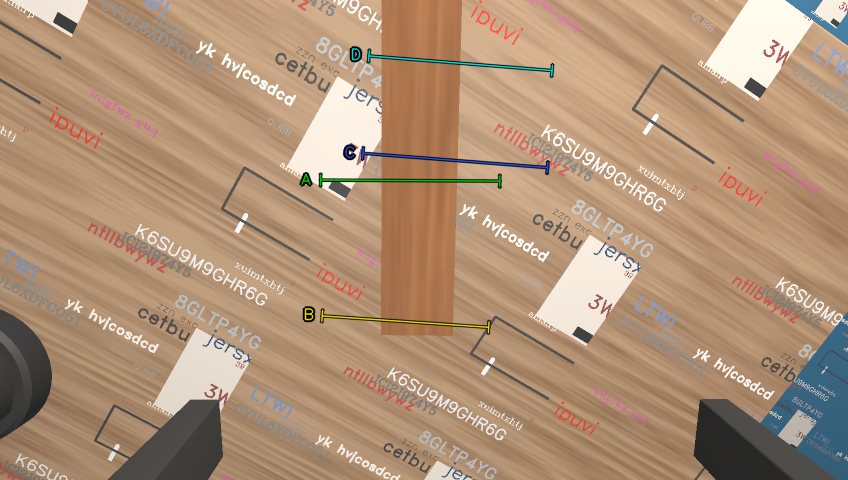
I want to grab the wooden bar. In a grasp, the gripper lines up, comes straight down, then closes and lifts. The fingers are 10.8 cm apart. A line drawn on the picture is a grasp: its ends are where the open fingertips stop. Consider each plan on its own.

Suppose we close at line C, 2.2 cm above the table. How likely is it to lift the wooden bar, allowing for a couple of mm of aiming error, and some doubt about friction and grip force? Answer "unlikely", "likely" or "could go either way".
likely

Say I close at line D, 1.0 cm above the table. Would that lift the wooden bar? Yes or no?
Yes
